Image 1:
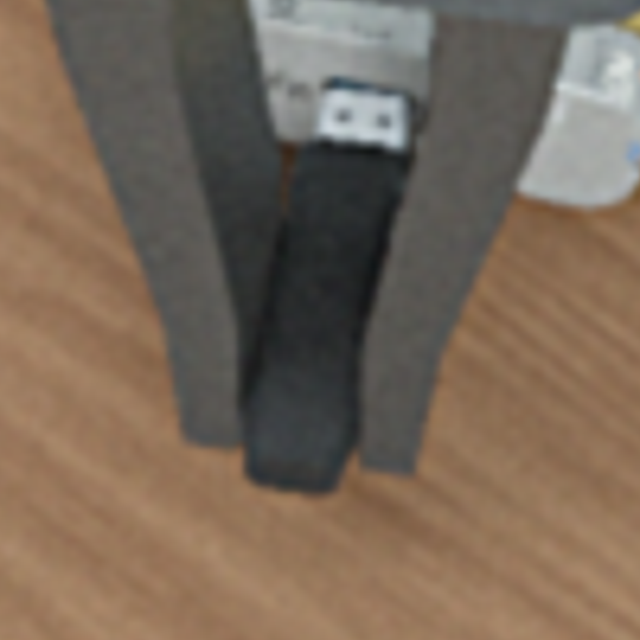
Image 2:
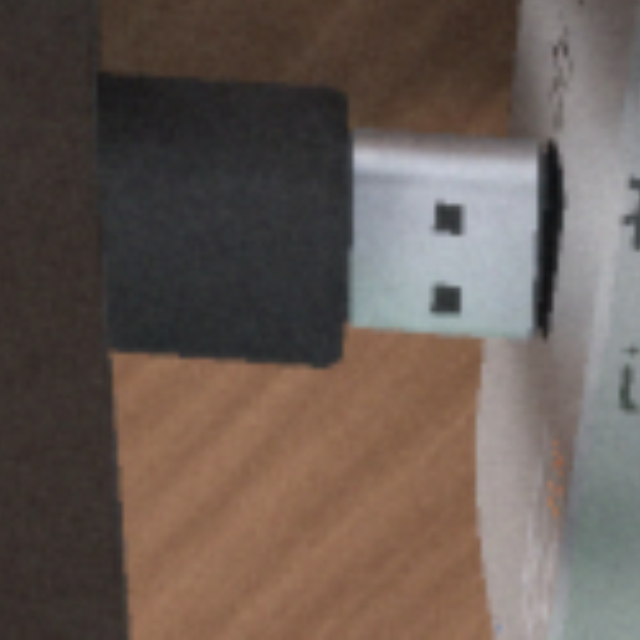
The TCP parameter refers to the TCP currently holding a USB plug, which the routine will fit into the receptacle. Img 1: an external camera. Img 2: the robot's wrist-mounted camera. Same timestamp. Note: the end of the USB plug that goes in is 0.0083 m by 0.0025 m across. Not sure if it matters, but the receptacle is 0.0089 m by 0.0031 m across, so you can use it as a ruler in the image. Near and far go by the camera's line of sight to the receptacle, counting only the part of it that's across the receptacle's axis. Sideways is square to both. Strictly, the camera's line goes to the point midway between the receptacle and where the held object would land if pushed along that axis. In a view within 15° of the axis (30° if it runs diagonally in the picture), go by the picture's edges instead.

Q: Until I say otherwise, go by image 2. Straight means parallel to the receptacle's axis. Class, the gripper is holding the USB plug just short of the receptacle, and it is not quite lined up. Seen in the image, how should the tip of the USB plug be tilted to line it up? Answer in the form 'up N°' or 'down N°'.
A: up 4.2°
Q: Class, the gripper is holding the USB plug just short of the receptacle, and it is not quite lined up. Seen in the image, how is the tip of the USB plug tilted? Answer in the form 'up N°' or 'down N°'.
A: down 4.2°
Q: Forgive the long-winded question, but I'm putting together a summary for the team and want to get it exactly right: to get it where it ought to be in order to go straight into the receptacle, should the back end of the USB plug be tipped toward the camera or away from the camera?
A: Toward
